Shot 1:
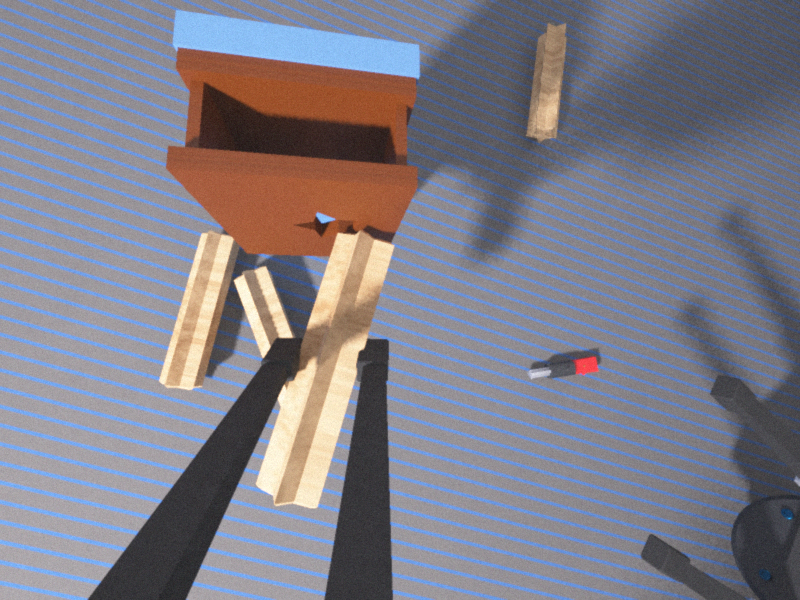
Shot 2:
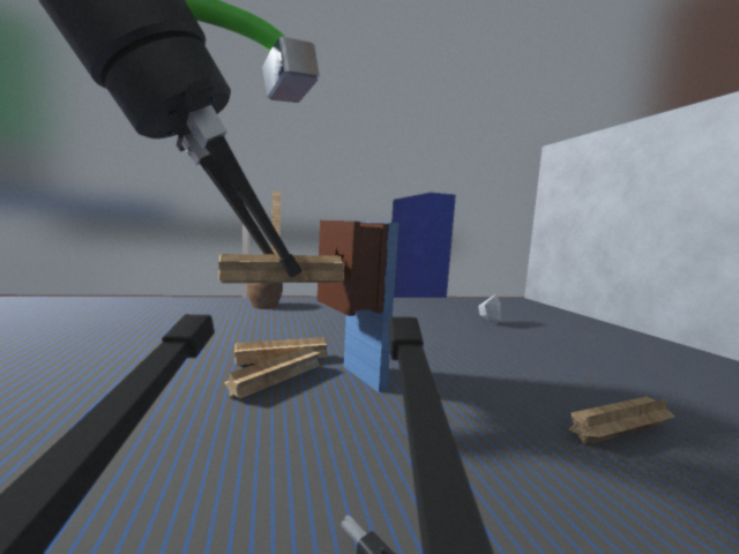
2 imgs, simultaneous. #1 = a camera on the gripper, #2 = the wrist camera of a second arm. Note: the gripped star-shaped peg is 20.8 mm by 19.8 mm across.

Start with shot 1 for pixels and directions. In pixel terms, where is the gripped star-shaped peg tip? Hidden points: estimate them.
[368, 240]
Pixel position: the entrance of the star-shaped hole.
[331, 227]
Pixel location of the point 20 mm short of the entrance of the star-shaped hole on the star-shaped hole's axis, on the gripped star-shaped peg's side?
[330, 285]
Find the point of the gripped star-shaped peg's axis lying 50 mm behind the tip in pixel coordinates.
[325, 379]
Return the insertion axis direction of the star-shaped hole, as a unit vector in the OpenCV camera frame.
[0.00, -0.99, 0.14]
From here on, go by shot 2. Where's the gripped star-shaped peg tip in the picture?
[342, 270]
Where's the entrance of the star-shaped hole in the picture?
[337, 262]
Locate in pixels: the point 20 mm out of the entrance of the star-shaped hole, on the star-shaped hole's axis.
[314, 262]
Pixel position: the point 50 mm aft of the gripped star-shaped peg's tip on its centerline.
[274, 269]
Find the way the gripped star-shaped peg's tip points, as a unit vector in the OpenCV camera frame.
[0.96, 0.00, 0.29]
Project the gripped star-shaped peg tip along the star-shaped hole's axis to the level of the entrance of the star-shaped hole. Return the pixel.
[345, 269]
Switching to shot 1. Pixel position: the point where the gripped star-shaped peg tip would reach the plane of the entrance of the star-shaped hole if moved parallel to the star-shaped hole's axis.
[368, 233]
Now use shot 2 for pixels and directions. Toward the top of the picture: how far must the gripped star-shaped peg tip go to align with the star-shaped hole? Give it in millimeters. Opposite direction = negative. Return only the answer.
5.8
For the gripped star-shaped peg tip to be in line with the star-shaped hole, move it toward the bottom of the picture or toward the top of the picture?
Up
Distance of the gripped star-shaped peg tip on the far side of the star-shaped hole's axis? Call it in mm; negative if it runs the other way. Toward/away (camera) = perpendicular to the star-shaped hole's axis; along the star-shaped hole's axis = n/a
-12.2
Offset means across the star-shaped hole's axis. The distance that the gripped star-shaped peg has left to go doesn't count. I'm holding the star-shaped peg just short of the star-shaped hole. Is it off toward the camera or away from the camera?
It's off toward the camera.
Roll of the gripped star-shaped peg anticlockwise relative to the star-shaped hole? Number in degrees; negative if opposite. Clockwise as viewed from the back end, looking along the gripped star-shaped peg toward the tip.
-0.3
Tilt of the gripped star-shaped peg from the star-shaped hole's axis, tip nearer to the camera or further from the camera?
Nearer
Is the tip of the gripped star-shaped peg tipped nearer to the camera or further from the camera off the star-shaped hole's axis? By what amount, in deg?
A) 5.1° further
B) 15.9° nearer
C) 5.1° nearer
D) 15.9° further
B
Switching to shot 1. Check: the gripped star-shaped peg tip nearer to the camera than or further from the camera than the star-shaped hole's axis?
Further
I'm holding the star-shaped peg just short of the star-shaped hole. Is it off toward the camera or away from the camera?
It's off away from the camera.
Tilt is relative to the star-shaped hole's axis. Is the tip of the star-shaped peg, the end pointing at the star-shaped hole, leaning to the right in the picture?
Yes
